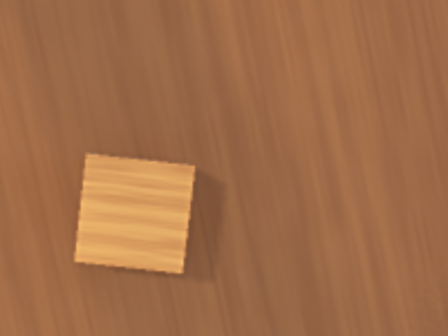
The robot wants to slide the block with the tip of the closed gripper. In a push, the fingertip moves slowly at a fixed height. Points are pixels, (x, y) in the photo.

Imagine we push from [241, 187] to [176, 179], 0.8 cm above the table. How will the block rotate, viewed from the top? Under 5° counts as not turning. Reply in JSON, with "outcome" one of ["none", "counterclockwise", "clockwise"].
{"outcome": "counterclockwise"}
